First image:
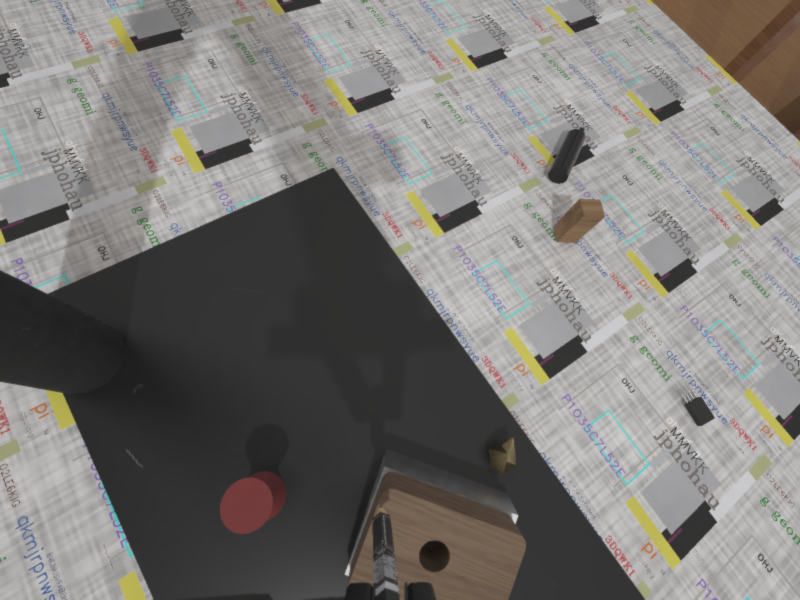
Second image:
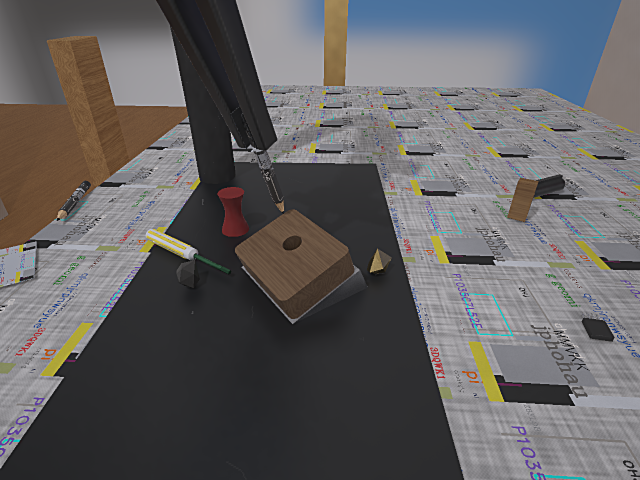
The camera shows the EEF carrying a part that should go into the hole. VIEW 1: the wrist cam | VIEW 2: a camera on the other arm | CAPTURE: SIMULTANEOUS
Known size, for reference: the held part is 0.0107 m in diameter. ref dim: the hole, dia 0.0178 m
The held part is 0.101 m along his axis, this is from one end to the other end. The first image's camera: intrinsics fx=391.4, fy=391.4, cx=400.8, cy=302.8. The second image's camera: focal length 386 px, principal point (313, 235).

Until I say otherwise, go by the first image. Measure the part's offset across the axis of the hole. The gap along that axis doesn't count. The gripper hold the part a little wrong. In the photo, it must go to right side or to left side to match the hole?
Right side
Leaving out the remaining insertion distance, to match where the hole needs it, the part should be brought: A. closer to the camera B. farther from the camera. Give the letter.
B
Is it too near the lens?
Yes
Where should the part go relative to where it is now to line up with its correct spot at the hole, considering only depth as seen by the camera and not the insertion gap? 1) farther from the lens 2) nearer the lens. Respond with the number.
1
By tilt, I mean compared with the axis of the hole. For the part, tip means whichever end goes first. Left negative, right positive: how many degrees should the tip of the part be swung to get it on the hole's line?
4°
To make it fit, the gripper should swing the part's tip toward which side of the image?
Right
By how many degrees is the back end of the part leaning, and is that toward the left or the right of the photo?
4°, toward the right.
